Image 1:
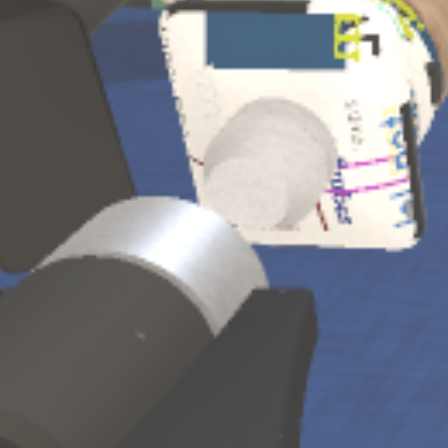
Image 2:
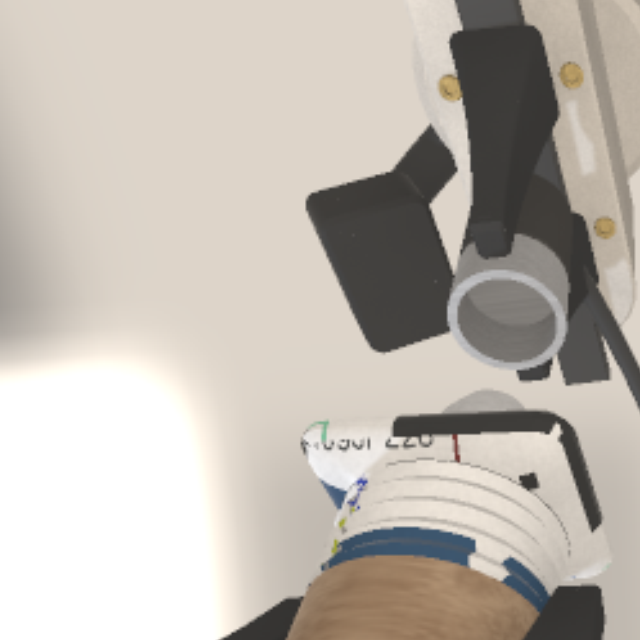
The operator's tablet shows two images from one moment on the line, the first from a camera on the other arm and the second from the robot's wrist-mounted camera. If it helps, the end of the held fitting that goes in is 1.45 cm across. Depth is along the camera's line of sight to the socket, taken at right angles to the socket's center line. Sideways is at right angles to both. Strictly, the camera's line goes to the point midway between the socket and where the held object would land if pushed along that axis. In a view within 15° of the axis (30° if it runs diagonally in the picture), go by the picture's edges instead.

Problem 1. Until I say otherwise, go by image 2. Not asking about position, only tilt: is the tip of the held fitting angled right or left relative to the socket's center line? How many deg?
Right, 6°
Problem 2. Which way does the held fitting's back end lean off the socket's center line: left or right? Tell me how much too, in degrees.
Left, 6°
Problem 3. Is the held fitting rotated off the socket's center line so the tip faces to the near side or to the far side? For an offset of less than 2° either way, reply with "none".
Near side
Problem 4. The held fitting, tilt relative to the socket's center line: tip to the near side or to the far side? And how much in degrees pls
Near side, 7°
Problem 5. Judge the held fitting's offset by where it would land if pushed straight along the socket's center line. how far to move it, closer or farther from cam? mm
farther, 1 mm
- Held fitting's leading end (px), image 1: [247, 195]
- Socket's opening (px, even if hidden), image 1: [169, 288]
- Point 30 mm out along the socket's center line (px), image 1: [260, 185]
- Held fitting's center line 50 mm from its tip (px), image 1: [364, 41]
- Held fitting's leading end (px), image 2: [495, 414]
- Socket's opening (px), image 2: [507, 321]
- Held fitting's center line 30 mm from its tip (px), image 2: [449, 567]
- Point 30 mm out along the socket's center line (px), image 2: [492, 427]
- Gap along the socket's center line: 29 mm
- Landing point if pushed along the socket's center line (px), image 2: [509, 315]
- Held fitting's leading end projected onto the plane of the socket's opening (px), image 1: [158, 295]
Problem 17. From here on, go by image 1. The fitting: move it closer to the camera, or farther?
Closer
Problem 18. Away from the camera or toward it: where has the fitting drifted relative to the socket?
Away from it
